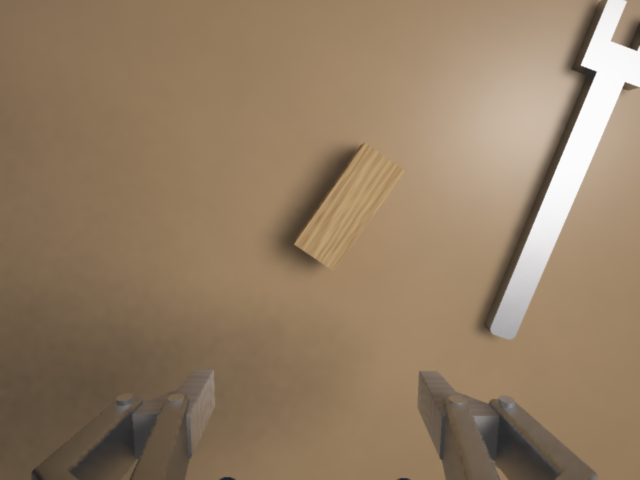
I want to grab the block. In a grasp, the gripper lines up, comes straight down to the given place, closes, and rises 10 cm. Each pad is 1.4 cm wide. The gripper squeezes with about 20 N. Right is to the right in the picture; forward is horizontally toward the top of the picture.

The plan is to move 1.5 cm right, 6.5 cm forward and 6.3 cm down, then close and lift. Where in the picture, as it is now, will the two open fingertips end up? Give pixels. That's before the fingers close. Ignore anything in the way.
(271, 197) and (423, 198)

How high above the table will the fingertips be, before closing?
0.9 cm

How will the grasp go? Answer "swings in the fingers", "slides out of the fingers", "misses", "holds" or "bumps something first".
holds
